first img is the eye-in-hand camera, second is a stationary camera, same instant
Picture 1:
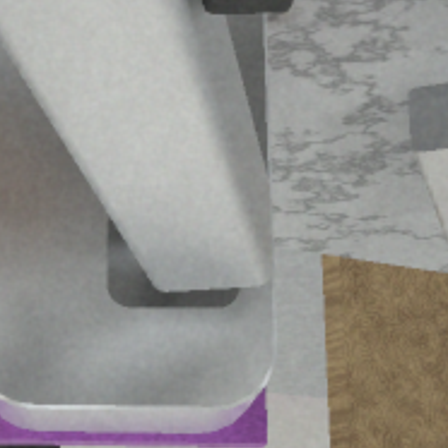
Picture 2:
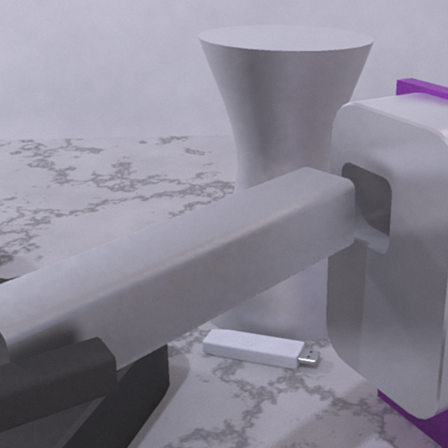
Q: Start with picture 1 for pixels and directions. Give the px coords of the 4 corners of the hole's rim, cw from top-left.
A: (107, 183), (237, 183), (240, 308), (107, 307)
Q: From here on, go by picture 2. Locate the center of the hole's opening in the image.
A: (364, 207)
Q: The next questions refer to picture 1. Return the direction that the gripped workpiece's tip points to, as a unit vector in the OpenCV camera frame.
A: [0.30, 0.28, 0.91]
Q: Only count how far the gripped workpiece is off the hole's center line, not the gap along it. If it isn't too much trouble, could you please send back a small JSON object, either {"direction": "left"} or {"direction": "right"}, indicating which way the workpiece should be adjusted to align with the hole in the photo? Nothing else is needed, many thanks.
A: {"direction": "left"}
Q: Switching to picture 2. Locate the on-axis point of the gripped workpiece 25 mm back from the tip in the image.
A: (265, 233)
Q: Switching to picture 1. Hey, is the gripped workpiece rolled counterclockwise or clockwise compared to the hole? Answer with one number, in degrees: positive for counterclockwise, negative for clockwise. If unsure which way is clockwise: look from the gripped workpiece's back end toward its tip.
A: 0
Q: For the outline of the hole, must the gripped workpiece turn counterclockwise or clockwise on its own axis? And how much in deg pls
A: 0°
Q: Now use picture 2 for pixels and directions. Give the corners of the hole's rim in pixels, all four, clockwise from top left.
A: (342, 159), (392, 181), (388, 257), (339, 230)
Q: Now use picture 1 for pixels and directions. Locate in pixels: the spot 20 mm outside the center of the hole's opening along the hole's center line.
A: (181, 208)
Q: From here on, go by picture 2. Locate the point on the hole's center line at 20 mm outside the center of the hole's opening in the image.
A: (307, 221)
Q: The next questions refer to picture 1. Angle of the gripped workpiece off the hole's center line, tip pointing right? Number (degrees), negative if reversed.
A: 14
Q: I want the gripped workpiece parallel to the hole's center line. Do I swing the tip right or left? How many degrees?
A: Left, 14°
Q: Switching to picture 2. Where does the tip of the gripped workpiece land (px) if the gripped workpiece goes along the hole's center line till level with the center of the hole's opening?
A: (352, 199)
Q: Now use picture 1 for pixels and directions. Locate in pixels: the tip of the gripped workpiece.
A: (210, 232)
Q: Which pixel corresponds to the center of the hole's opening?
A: (172, 244)
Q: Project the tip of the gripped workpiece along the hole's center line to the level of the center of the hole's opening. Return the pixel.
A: (204, 248)
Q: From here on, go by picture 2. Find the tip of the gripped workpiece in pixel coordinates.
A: (327, 205)
